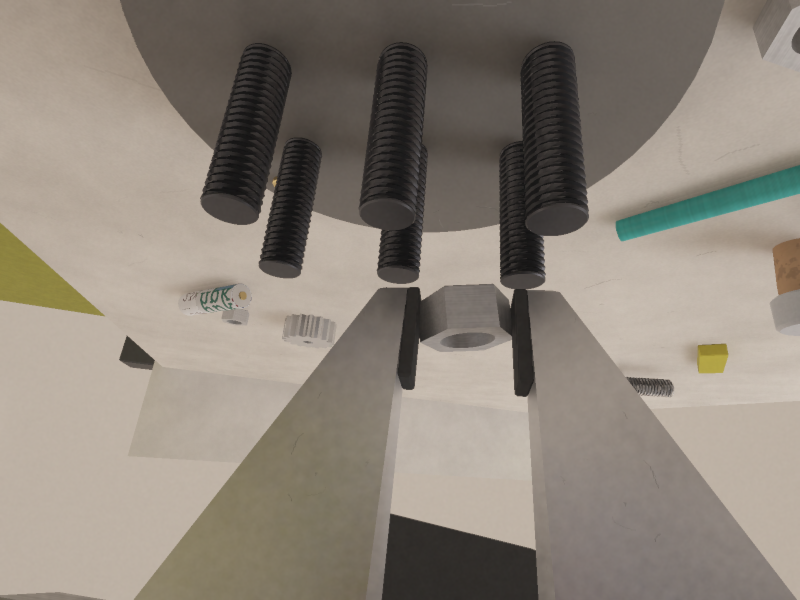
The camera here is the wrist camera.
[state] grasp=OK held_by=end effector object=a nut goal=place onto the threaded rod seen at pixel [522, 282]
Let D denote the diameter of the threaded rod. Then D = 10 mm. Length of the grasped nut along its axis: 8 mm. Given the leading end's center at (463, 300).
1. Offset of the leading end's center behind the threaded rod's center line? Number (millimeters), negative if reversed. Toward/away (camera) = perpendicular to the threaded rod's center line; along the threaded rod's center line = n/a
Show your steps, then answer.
Leading end at (463, 300), threaded rod at (522, 282)
Gap along the axis ≈ 7.2 mm
Pushed straight on, it lands at (464, 267)
Its miss has a component of 15.1 px toward the viewer
Scale that way ≈ 1.88 px/mm
Offset = 15.1 / 1.88 = 8.0 mm
Answer: -8.0
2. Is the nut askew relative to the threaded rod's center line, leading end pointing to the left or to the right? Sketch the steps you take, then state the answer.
Leading end at (463, 300)
10 mm back along its center line: (468, 348)
If it were straight, that would be at (461, 348)
The difference has a component of 6.3 px to the right
At about 5.22 px/mm, that's 6.3 / 5.22 = 1.2 mm
Its back end leans asin(1.2 / 10) = 7° that way, so its leading end points to the left
Answer: left
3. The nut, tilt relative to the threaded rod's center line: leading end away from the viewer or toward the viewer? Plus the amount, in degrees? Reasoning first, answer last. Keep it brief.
Leading end at (463, 300)
10 mm back along its center line: (468, 348)
If it were straight, that would be at (461, 348)
The difference has a component of 0.2 px toward the viewer
At about 1.27 px/mm, that's 0.2 / 1.27 = 0.2 mm
Its back end leans asin(0.2 / 10) = 1° that way, so its leading end points away from the viewer
Answer: away, 1°
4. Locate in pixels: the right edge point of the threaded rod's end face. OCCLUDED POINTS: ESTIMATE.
(545, 281)
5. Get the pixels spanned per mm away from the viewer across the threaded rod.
1.8
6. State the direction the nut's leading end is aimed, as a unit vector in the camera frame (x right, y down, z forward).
[-0.04, -0.93, 0.38]
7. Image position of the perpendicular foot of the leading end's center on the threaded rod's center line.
(523, 313)
